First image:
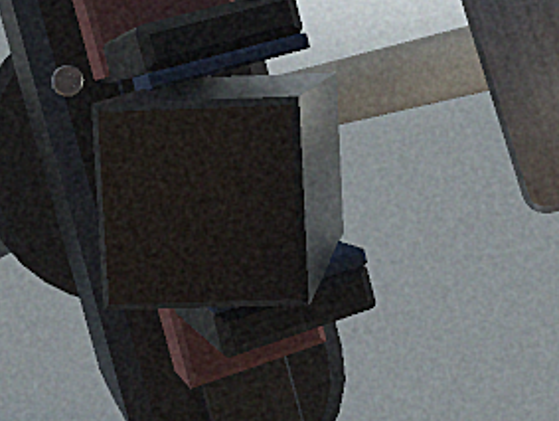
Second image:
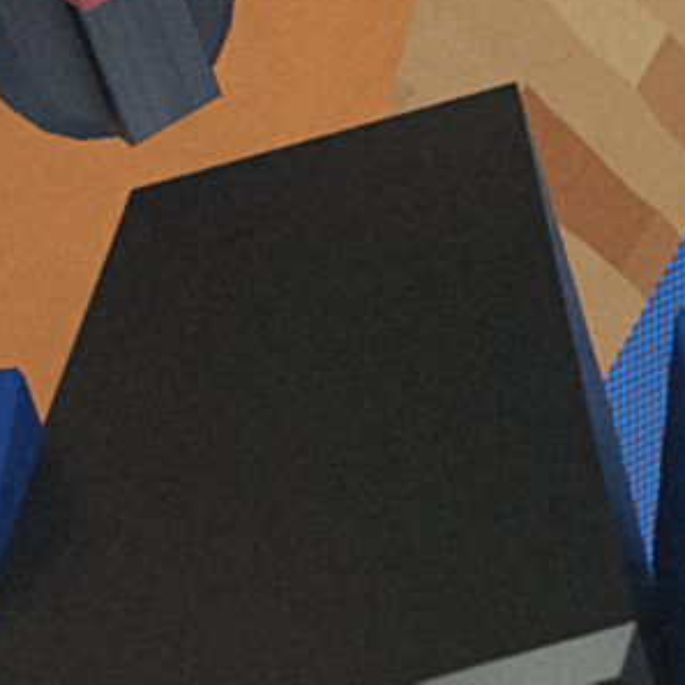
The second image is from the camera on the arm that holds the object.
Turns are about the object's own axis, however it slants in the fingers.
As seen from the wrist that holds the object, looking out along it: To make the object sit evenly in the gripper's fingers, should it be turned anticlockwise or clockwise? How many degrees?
12° clockwise

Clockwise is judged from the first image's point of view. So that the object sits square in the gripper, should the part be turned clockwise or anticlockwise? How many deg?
12° anticlockwise
